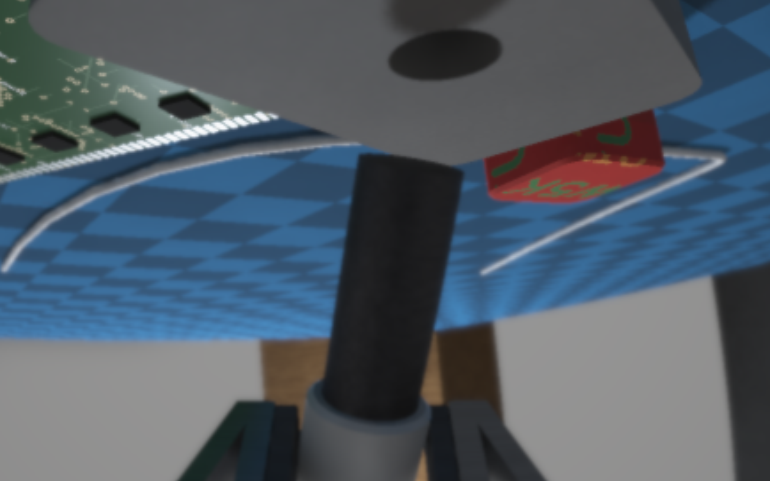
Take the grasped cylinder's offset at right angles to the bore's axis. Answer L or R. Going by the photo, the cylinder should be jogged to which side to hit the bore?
R
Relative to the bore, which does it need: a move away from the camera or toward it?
toward
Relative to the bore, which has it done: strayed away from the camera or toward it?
away
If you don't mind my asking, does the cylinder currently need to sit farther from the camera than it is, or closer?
closer
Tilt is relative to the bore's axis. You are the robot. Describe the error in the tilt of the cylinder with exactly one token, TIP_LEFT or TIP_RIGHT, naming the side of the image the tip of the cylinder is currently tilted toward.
TIP_RIGHT
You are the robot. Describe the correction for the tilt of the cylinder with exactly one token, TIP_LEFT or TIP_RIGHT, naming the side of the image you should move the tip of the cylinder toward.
TIP_LEFT
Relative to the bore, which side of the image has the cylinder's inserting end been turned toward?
Right
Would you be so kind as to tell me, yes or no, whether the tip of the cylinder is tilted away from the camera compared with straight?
No
